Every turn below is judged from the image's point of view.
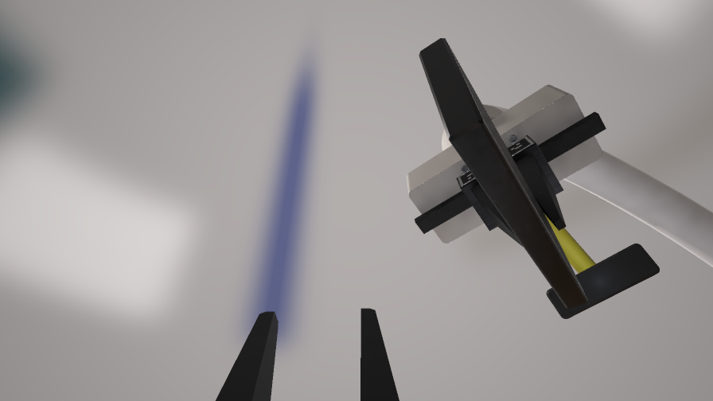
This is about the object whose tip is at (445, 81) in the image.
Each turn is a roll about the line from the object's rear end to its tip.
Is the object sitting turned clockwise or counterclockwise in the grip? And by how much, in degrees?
clockwise, 7 deg
